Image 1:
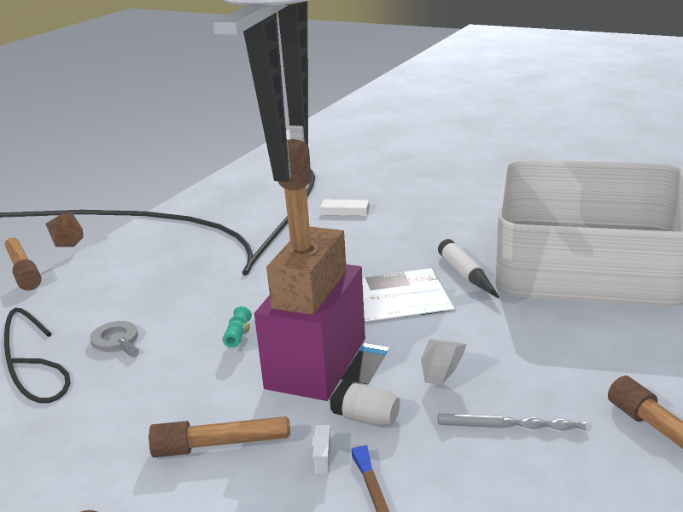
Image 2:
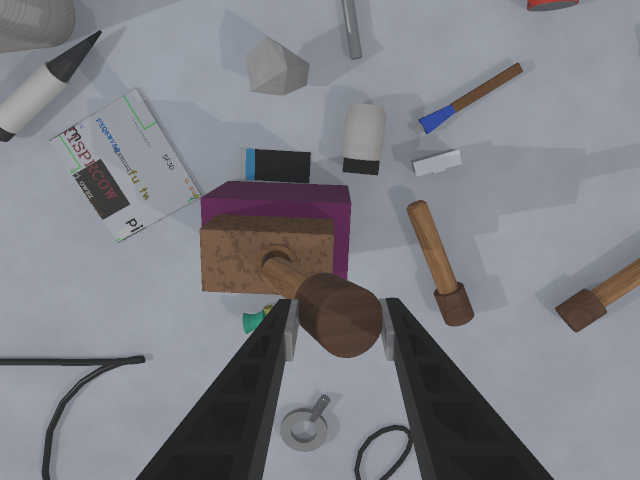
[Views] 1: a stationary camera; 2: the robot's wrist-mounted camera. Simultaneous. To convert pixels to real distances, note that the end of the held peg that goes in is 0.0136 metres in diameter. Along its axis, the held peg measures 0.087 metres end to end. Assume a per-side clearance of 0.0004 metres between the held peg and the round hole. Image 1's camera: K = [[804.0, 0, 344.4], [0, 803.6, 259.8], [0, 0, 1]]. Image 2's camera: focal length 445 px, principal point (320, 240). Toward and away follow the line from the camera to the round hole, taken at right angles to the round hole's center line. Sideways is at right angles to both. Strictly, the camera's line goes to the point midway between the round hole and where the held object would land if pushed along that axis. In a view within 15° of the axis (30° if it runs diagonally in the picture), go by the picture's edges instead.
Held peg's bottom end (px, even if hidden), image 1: (300, 244)
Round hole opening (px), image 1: (303, 248)
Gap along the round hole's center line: 2 mm
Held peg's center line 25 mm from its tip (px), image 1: (298, 220)
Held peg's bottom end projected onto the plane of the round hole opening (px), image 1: (301, 248)
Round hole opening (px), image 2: (276, 264)

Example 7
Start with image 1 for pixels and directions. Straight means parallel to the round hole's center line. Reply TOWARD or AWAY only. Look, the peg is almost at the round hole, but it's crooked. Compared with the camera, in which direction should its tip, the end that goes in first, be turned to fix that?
TOWARD

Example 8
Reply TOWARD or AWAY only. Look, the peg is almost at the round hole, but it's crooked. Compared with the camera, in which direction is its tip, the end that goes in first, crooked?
AWAY
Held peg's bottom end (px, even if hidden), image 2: (275, 270)
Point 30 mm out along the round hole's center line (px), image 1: (300, 208)

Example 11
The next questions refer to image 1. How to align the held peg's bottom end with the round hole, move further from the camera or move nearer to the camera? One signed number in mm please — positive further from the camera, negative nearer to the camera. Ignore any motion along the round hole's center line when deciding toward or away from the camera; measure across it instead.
-1
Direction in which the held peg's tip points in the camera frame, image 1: [0.02, 0.62, 0.78]
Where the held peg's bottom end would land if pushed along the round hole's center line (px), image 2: (276, 269)
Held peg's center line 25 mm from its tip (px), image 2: (290, 281)
